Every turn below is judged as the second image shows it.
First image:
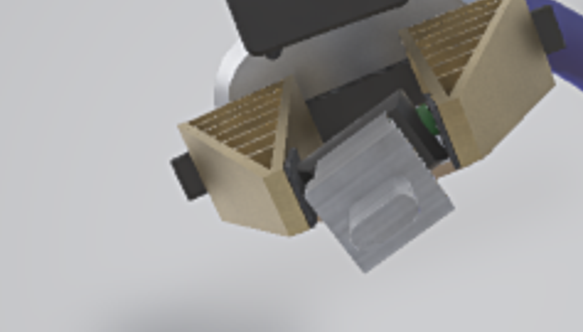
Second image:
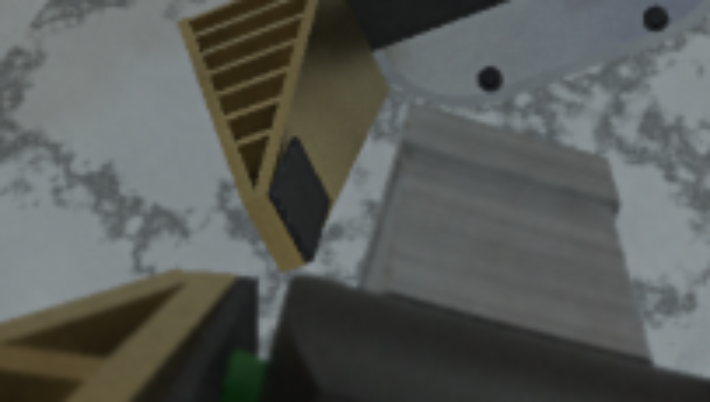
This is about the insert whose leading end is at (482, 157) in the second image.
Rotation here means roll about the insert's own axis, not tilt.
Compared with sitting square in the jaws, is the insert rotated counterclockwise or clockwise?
clockwise
